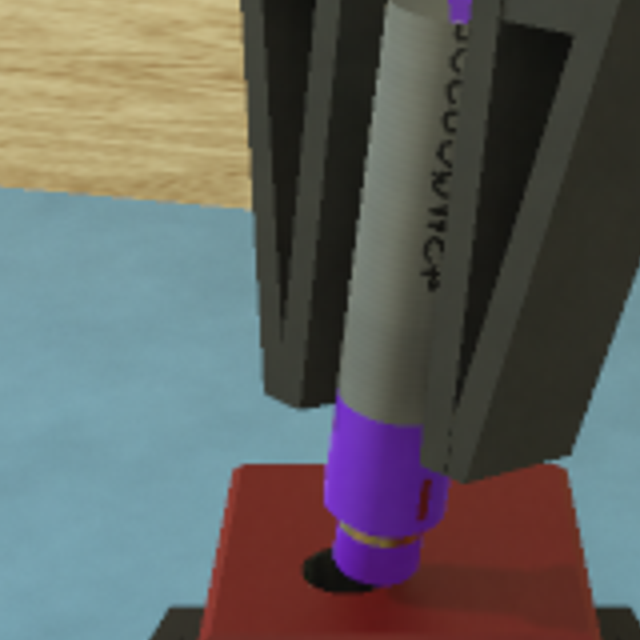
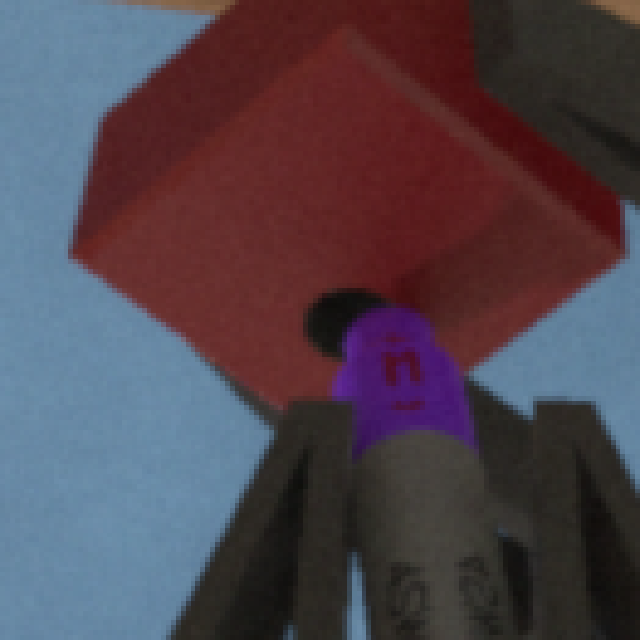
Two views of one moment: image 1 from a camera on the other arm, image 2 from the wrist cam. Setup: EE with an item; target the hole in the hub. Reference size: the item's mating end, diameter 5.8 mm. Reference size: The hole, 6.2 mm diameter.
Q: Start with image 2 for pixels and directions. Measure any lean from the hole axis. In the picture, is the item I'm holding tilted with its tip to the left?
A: Yes

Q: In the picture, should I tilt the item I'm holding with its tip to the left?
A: No

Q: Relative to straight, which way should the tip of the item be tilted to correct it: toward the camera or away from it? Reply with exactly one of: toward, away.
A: toward
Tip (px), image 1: (375, 561)
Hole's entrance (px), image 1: (349, 569)
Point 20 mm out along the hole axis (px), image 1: (346, 299)
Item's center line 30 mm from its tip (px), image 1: (434, 153)
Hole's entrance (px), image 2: (351, 325)
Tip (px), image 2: (388, 340)
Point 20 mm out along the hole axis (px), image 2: (338, 560)
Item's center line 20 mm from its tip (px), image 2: (430, 569)
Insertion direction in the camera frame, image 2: [0.02, -0.51, 0.86]
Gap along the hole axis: 1.6 mm
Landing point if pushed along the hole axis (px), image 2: (389, 324)
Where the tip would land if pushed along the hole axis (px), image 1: (375, 581)

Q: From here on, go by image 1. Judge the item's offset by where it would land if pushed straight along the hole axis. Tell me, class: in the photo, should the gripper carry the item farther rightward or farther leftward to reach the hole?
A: It should carry it farther leftward.

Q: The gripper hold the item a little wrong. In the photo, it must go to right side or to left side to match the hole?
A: Left side

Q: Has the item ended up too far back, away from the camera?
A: No

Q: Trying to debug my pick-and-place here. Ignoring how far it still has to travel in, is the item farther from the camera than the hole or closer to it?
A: Closer

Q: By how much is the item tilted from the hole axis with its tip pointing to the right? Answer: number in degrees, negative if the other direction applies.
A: -7

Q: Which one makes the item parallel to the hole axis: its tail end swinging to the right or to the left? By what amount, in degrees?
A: Left, 7°
